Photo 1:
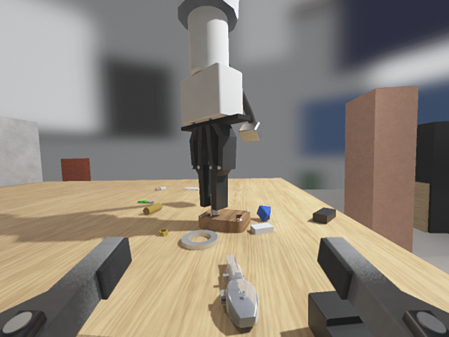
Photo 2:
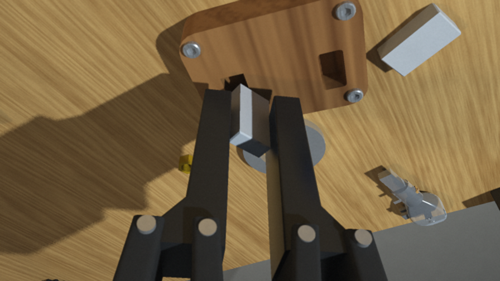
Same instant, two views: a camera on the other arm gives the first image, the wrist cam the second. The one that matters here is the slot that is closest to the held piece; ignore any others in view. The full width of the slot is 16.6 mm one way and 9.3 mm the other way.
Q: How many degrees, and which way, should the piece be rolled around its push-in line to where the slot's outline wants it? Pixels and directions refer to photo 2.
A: 35° clockwise.
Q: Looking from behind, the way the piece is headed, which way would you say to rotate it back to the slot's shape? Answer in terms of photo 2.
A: Clockwise.
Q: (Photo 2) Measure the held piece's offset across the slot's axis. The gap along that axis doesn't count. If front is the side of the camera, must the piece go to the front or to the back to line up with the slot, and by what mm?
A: To the front, 0.9 mm.
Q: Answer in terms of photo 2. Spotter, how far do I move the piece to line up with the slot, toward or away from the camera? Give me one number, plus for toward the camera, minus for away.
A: +0.9 mm
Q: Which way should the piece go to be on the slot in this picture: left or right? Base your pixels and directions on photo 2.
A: left
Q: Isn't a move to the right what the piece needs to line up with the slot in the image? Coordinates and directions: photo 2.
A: No
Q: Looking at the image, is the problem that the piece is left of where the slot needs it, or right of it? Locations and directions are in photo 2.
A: It's right of it.
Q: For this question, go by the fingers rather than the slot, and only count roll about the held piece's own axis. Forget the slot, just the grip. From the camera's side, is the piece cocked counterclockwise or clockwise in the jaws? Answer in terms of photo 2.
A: clockwise
